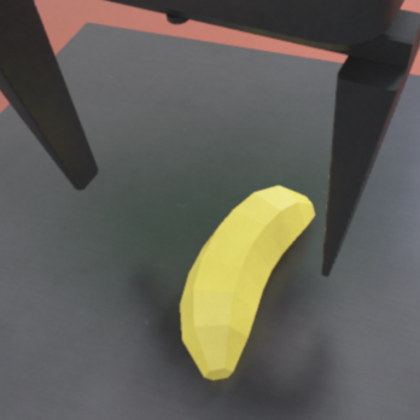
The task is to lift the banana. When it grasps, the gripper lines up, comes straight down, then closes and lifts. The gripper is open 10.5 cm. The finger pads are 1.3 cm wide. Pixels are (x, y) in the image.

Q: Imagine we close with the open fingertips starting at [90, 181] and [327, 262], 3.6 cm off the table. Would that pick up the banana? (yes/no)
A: no
